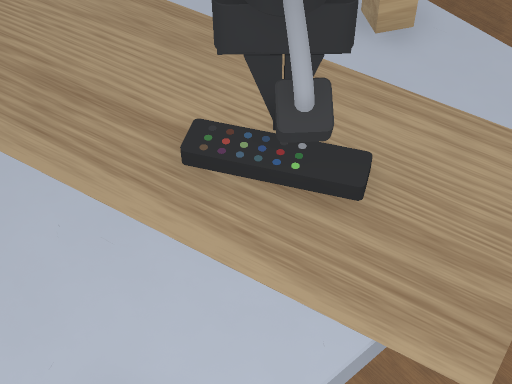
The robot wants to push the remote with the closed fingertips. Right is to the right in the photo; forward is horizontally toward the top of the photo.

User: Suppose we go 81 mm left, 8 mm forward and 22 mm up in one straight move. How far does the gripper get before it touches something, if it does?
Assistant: All the way
